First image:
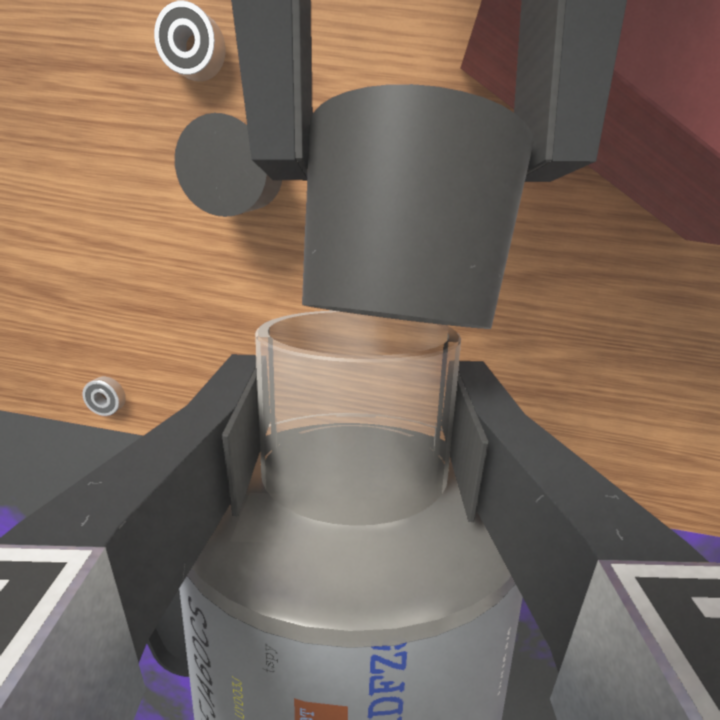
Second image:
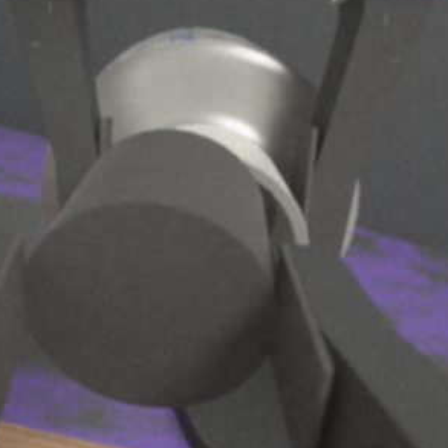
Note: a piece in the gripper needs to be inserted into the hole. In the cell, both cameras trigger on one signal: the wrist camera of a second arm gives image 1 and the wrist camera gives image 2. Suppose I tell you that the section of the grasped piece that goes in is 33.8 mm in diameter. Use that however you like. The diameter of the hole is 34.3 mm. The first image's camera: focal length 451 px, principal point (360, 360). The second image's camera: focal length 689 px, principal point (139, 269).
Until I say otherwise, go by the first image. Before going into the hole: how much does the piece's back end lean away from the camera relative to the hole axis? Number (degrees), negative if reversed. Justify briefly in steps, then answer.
If it were straight, the piece would be seen about 78° from end-on
It's seen about 92° from end-on
Its back end leans 92 - 78 = 14° further from the camera, so its leading end points nearer to the camera
=> 14
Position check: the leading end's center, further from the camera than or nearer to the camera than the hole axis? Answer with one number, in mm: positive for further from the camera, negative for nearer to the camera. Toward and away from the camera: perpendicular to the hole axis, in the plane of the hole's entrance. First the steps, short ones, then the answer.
The first image: leading end at (395, 317), hole at (358, 329)
The second image: leading end at (170, 214), hole at (202, 257)
Let g be the gap along the axis, d the offset away from the first image's camera, and s the offset to the right in the first image
s ≈ 6.5 mm
In the first image it looks 2.3 mm out along the axis: 0.97 g + 0.23 d - 0.01 s = 2.3
In the second image it looks -7.8 mm out along the axis: 0.35 g + 0.92 d - 0.18 s = -7.8
Solving: g = 4.6 mm, d = -8.9 mm
=> -8.9
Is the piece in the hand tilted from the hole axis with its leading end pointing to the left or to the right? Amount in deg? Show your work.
Leading end at (395, 317)
20 mm back along its center line: (411, 197)
If it were straight, that would be at (401, 191)
The difference has a component of 11.1 px to the right
At about 6.22 px/mm, that's 11.1 / 6.22 = 1.8 mm
Its back end leans asin(1.8 / 20) = 5° that way, so its leading end points to the left
=> 5 deg left
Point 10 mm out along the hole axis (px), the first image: (360, 277)
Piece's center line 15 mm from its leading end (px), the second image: (159, 262)
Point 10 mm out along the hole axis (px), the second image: (204, 277)
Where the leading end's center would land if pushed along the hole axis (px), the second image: (171, 207)
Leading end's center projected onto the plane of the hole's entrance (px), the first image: (393, 343)
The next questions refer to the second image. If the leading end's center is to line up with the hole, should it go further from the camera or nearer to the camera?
Further
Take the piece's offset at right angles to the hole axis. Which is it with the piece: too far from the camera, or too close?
Too close to the camera, 9.8 mm.
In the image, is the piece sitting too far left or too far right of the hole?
Left
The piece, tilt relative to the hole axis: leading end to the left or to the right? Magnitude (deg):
7 deg right
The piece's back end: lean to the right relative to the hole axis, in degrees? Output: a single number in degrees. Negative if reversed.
-7
